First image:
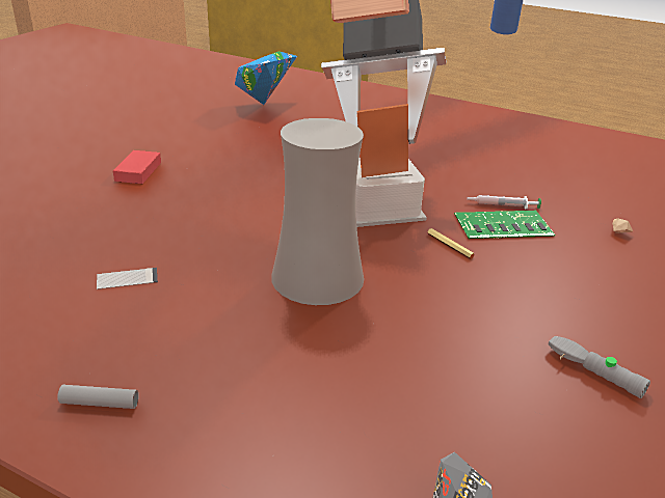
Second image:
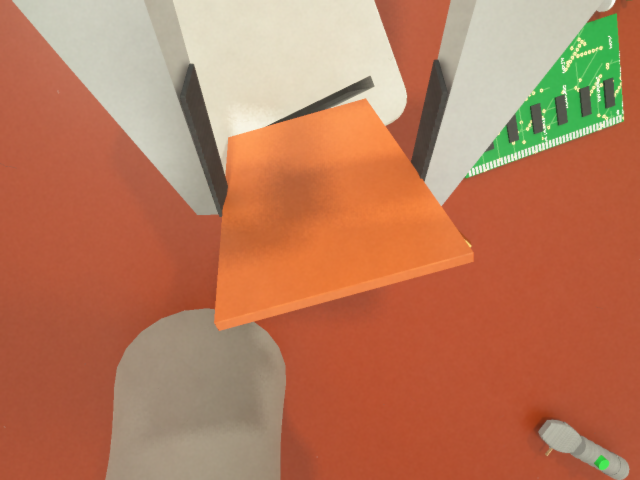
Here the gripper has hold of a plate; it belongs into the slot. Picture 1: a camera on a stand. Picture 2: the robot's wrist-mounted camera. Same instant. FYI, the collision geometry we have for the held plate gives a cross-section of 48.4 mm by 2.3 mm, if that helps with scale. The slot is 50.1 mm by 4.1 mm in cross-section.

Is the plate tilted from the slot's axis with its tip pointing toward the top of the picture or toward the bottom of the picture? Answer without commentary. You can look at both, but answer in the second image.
Up
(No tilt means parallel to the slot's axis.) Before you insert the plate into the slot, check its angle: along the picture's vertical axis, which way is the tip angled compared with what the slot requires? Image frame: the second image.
Up
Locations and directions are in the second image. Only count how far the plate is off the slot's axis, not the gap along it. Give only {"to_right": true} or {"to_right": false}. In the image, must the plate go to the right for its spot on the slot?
{"to_right": true}
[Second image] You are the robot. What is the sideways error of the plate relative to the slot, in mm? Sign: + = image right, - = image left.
-5 mm
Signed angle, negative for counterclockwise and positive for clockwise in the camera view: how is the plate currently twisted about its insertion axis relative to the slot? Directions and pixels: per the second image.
7.9°
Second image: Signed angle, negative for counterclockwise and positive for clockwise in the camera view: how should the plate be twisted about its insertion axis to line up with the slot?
-7.9°
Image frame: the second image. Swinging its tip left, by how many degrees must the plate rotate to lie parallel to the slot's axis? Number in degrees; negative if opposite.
3.2
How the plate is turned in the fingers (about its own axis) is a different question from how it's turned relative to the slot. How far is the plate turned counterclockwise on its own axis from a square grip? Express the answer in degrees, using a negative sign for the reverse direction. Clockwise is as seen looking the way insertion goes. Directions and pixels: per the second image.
12.5
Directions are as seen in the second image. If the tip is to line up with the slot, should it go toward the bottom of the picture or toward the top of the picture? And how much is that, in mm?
Up, 3 mm
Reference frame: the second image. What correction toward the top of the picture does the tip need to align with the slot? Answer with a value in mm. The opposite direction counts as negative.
3
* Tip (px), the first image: (384, 173)
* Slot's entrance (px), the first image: (389, 176)
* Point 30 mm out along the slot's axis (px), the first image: (391, 149)
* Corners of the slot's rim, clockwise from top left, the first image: (365, 177), (411, 174), (412, 175), (366, 179)
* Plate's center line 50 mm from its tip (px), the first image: (383, 137)
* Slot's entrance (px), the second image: (309, 111)
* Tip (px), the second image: (297, 120)
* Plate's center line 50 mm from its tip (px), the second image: (317, 194)
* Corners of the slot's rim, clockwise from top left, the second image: (242, 137), (370, 75), (374, 86), (247, 148)
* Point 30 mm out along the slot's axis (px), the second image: (329, 110)
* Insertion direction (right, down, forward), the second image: [-0.21, -0.27, 0.94]
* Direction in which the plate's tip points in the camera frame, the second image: [-0.14, -0.58, 0.80]
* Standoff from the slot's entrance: 4 mm
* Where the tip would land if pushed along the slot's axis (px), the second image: (295, 120)
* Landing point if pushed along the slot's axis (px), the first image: (384, 177)
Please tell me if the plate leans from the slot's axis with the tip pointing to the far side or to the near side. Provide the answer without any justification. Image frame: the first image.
Far side
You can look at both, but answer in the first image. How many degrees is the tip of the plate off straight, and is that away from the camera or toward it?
19.8°, away from the camera
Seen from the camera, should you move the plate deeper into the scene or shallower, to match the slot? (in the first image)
Deeper
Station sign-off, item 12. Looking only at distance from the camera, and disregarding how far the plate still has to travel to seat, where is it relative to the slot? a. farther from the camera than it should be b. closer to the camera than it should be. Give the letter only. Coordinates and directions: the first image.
b
